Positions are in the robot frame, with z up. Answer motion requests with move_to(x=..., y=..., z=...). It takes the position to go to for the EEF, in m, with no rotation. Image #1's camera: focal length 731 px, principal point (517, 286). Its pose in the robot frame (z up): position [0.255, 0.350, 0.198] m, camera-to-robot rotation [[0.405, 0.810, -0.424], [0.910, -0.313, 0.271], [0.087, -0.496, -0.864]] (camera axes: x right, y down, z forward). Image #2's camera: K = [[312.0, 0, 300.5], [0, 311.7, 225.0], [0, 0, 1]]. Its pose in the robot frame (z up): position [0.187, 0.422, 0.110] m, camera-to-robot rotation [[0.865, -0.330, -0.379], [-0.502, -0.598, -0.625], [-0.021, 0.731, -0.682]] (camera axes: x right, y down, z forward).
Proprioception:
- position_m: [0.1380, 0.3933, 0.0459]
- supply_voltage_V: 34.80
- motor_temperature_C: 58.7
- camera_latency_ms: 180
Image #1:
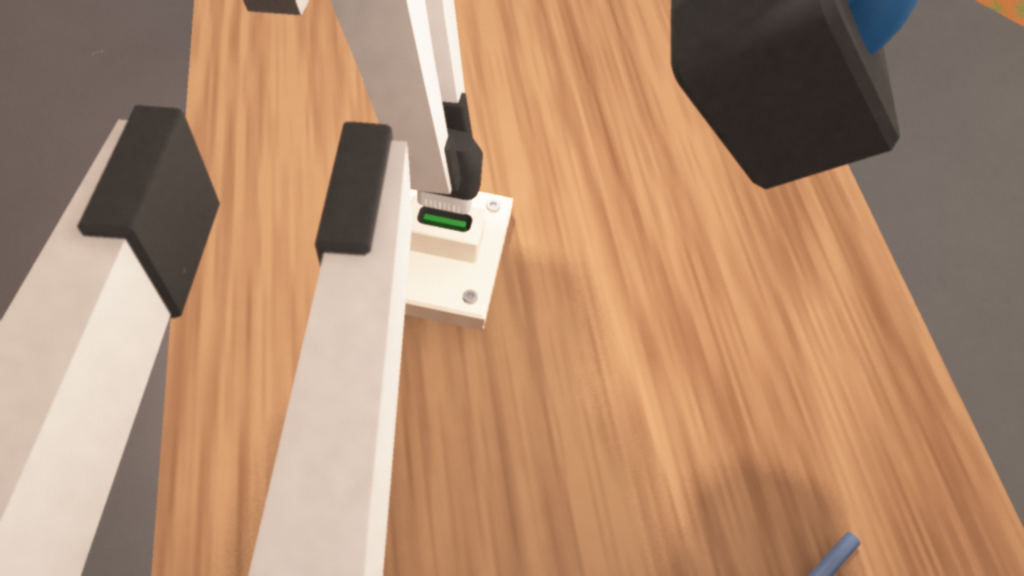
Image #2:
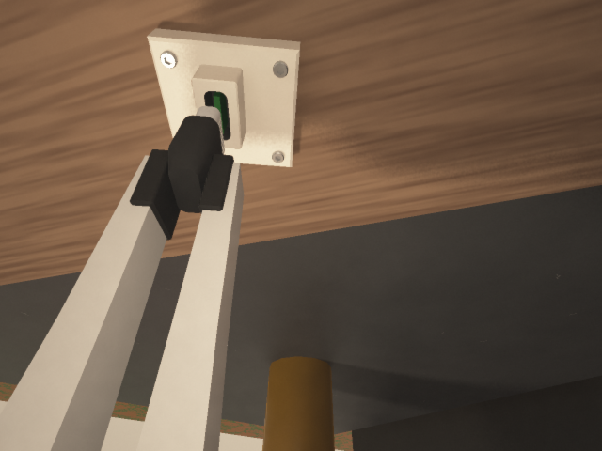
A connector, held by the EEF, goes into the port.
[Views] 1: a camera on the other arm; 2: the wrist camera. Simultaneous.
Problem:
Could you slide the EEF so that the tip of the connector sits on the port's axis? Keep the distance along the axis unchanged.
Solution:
move_to(x=0.1380, y=0.3933, z=0.0459)
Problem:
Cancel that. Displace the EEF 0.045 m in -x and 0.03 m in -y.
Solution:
move_to(x=0.0930, y=0.3633, z=0.0459)
